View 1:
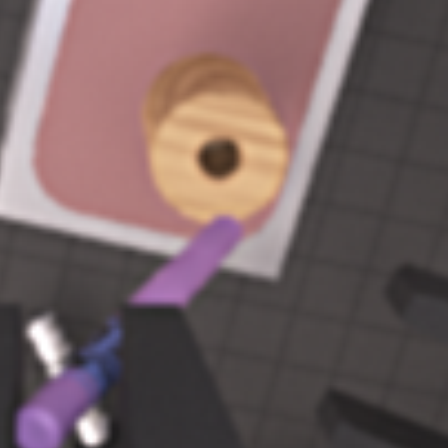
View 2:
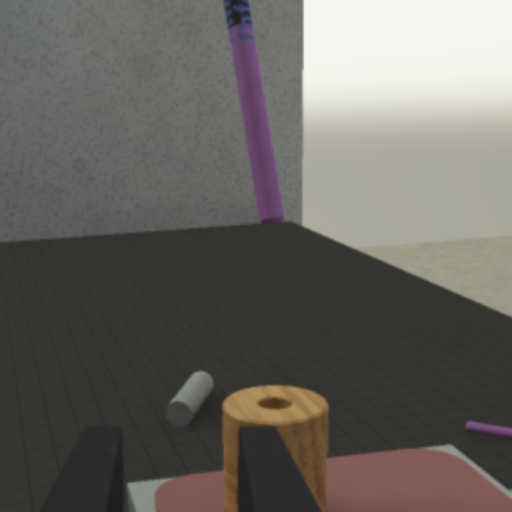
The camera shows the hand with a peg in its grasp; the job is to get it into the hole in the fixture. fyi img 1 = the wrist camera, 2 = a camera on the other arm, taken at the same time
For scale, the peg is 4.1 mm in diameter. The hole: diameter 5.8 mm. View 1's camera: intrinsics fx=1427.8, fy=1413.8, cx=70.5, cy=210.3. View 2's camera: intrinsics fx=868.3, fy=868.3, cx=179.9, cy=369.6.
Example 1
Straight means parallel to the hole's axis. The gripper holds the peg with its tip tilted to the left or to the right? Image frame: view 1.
The tip is tilted to the right.

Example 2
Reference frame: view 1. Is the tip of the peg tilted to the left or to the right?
The tip is tilted to the right.

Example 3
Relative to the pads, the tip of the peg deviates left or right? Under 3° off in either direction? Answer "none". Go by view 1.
Right

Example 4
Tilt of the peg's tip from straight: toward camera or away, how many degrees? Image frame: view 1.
Away, 9°

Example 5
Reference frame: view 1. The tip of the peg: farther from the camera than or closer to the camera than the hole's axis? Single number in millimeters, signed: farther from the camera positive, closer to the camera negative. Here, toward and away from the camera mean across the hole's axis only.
-2

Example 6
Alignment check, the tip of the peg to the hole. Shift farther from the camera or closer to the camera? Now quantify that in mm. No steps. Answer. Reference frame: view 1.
Farther, 2 mm
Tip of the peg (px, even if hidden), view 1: [226, 230]
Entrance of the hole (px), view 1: [220, 159]
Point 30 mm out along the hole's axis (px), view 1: [247, 237]
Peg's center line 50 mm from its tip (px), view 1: [56, 410]
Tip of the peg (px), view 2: [272, 223]
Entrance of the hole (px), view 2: [274, 402]
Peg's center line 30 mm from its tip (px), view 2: [243, 44]
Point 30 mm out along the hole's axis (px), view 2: [274, 228]
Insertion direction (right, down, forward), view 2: [0.04, 0.95, 0.32]
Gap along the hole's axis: 30 mm
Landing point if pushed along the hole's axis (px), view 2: [272, 397]
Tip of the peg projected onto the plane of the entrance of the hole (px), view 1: [202, 151]

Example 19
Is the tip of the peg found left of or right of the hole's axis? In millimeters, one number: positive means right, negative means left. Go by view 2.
0

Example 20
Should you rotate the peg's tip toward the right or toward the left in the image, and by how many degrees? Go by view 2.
Toward the left, 9°

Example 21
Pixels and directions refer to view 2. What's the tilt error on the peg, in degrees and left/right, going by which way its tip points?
9° right

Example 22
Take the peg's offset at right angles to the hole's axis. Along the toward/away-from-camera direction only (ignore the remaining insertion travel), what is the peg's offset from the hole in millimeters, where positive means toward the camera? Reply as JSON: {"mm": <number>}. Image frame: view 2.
{"mm": -3}

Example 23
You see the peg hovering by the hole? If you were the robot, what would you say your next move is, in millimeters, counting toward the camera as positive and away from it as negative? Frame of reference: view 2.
+3 mm
